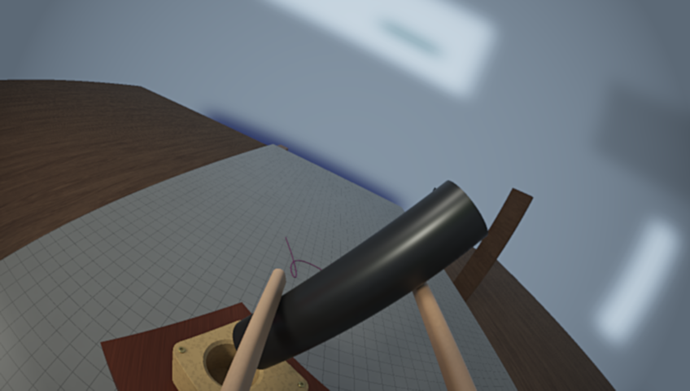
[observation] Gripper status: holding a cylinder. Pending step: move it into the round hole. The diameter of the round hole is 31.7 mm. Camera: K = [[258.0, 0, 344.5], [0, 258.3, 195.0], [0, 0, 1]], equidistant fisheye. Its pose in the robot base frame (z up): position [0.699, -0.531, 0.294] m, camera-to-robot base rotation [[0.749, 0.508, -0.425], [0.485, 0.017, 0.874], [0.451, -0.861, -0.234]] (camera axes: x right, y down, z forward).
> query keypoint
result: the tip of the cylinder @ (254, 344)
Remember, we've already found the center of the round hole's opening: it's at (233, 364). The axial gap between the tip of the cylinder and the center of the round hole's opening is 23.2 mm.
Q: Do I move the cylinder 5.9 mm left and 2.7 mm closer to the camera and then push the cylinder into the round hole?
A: Not yet. Swing the cylinder's top 26 deg left and 3 deg closer to the camera, pivoting on its bottom. Then make that move, and guide it straight in.
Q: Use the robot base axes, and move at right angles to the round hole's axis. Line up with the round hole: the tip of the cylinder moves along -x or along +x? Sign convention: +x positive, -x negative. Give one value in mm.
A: -3.6
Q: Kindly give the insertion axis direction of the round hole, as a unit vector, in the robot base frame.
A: [0.00, 0.00, -1.00]
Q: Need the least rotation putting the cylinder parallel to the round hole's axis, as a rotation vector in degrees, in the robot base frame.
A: [17, -21, 0]
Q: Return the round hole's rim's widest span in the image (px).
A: 56 px
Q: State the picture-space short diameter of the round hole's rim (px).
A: 43 px
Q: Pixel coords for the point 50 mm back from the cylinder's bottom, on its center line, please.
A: (330, 302)
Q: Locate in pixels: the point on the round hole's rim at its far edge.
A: (242, 345)
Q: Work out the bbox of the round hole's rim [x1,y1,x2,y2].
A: [206, 342, 260, 388]
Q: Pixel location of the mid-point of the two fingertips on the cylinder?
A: (347, 278)
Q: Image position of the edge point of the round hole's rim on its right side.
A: (259, 375)
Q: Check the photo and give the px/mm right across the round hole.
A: 1.8
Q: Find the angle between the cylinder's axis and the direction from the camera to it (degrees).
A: 48 deg
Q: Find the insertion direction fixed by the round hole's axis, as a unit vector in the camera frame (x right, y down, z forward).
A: [-0.45, 0.86, 0.23]
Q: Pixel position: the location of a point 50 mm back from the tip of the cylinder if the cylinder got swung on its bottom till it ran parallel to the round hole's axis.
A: (286, 276)
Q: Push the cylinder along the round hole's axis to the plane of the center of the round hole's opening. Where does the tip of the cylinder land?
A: (244, 365)
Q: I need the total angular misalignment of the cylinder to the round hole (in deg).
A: 27 deg
